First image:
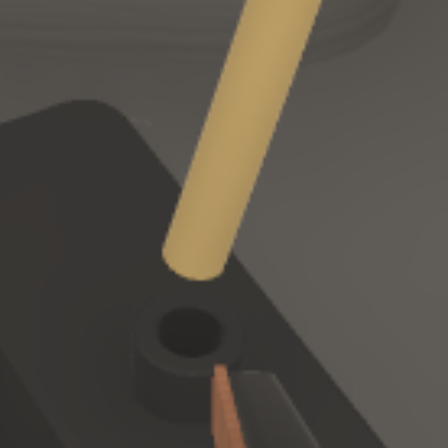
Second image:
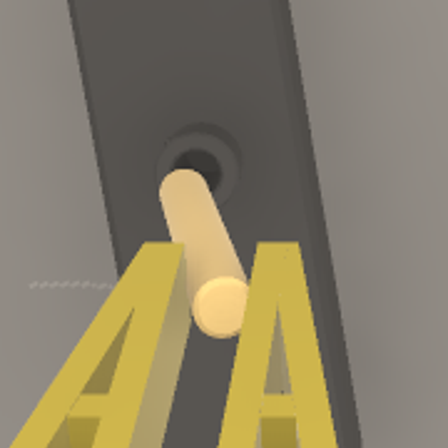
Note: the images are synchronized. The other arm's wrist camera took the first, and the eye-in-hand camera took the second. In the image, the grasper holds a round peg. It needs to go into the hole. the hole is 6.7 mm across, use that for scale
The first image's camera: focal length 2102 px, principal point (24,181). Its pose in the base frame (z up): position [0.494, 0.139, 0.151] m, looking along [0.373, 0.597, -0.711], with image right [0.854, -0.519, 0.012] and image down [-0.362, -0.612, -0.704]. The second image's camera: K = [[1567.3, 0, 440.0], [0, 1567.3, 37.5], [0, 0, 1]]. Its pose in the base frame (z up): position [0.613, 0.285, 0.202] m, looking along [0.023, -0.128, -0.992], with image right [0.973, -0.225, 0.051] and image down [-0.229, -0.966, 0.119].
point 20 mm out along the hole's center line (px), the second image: (179,207)
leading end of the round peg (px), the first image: (192,261)

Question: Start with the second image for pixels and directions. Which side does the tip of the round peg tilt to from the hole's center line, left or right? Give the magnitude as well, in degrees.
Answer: left, 10.7°
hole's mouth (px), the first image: (190,329)
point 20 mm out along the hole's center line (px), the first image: (204,191)
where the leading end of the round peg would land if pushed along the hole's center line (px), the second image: (191,174)
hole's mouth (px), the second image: (196,174)

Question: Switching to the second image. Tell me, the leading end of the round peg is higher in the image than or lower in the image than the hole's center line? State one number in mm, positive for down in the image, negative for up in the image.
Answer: 0
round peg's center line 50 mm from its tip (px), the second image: (222,302)
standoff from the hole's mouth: 10 mm
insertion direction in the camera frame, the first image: [-0.01, 0.70, 0.71]
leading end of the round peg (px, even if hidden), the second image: (183,191)
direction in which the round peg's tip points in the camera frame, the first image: [-0.19, 0.72, 0.66]
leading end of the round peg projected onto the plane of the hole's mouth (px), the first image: (185,331)
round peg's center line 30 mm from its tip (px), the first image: (275,22)

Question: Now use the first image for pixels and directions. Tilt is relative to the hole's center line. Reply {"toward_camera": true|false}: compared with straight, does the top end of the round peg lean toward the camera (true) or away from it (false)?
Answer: {"toward_camera": false}

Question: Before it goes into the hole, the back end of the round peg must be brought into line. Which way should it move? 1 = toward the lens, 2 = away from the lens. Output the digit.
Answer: 1
